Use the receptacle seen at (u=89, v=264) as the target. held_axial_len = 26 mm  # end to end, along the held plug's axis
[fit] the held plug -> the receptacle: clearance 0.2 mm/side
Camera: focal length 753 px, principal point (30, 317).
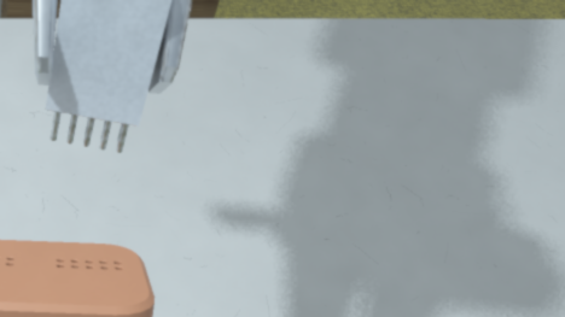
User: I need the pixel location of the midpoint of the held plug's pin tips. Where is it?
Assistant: (86, 139)
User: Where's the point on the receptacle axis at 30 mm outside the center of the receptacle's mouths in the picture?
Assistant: (102, 87)
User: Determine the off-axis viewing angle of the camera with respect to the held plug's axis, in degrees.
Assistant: 54
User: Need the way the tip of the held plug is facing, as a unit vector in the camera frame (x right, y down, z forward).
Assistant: [-0.11, 0.64, 0.76]
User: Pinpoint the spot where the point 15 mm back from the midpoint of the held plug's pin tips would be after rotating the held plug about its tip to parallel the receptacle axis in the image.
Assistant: (94, 36)
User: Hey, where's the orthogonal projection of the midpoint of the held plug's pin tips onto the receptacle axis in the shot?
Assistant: (99, 130)
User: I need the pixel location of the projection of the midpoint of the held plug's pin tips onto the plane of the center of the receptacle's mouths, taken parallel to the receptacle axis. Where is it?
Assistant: (77, 279)
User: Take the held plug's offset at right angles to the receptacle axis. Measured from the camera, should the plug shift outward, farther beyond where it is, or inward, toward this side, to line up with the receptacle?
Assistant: Outward
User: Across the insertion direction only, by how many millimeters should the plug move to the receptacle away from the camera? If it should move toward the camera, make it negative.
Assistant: +7.0 mm
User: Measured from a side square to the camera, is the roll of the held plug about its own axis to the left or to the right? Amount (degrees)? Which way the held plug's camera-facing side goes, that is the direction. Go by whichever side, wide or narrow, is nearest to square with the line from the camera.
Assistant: 2 degrees right
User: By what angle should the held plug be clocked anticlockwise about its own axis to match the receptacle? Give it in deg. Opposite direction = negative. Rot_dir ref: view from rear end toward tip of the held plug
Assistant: +6
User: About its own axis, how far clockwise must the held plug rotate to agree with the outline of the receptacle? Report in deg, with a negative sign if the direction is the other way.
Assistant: -6
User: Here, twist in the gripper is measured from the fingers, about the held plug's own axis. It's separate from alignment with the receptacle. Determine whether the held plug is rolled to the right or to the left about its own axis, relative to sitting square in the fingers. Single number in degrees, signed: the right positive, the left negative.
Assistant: -6
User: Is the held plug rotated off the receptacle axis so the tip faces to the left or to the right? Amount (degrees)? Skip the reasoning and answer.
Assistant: 7 degrees left
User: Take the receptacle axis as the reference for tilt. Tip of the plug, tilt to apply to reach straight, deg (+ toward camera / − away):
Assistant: 23°
